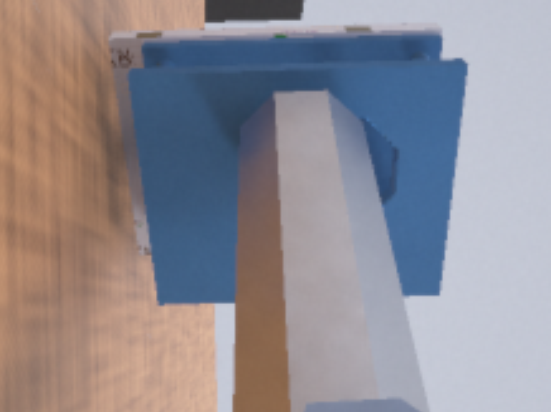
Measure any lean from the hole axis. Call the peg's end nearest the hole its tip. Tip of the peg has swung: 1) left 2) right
2

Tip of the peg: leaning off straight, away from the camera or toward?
Toward

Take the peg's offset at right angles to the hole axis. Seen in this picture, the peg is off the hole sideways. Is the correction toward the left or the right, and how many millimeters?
Toward the right, 7 mm

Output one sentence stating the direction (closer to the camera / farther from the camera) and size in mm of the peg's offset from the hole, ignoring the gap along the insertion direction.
The peg is 10 mm closer to the camera.

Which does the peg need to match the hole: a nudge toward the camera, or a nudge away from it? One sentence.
It needs a nudge away from the camera.
